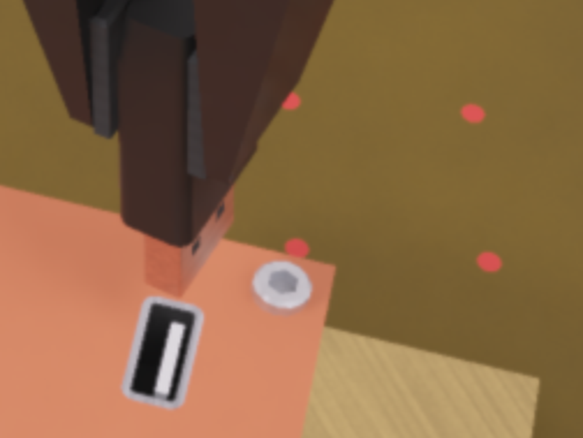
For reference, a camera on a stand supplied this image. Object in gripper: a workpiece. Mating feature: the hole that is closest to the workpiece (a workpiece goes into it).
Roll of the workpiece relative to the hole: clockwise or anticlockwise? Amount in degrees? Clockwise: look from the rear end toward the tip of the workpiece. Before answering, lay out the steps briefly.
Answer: Across its tip, its midline runs from [170, 244] to [207, 260]
Matched to the hole, that would run from [168, 249] to [209, 255]
So it's rolled about 18° clockwise
Answer: Clockwise, 18°

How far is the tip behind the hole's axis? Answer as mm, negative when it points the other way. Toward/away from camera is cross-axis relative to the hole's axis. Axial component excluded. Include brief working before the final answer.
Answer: Tip at [189, 252], hole at [163, 351]
Gap along the axis ≈ 11.4 mm
Pushed straight in, it lands at [173, 314]
Its miss has a component of 39.2 px away from the viewer
Scale that way ≈ 7.27 px/mm
Offset = 39.2 / 7.27 = 5.4 mm
Answer: 5.4

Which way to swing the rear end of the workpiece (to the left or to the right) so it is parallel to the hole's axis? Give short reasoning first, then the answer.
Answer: Tip at [189, 252]
30 mm back along its center line: [190, 69]
If it were straight, that would be at [236, 69]
The difference has a component of 43.7 px to the left
At about 10.22 px/mm, that's 43.7 / 10.22 = 4.3 mm
Its rear end leans asin(4.3 / 30) = 8° that way, so its tip points to the right
Answer: Right

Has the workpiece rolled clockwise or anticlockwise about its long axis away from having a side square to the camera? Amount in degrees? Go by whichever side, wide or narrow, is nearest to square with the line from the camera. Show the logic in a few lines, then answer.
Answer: Across its tip, its midline runs from [170, 244] to [207, 260]
Square to the camera, that would run from [168, 252] to [210, 252]
So it's rolled about 28° clockwise
Answer: Clockwise, 28°
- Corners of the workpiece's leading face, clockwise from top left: [197, 206], [234, 221], [180, 300], [143, 284]
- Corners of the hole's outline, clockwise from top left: [151, 301], [196, 312], [175, 403], [128, 392]
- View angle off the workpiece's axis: 37°
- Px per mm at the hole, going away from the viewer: 7.3
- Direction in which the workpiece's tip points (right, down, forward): [0.10, 0.56, 0.82]
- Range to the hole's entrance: 28.6 cm
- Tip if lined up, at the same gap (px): [178, 291]
